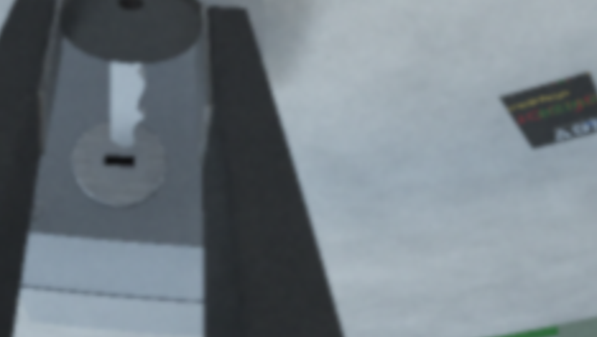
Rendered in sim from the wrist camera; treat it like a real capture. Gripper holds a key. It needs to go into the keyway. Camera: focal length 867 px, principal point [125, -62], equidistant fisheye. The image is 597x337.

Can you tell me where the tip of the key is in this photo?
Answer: [127, 142]
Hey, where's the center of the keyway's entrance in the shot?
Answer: [119, 160]
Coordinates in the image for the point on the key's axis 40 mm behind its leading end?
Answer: [130, 34]
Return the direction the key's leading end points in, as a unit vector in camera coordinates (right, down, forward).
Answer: [-0.01, 0.63, 0.77]
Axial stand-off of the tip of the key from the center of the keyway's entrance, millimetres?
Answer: 19.3 mm
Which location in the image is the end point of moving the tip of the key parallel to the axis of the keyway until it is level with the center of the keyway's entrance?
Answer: [124, 176]
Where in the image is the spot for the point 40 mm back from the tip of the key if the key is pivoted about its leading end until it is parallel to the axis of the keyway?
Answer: [133, 42]
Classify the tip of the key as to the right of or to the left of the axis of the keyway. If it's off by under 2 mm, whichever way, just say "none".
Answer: none
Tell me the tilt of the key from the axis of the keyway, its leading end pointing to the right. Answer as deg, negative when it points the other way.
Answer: 1
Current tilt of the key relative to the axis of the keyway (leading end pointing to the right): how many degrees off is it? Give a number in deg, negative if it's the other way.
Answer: 1
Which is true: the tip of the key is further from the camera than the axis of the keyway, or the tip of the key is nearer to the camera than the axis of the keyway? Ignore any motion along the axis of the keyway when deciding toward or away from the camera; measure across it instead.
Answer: Nearer
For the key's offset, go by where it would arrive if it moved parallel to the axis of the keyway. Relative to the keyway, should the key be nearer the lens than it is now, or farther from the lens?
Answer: Farther
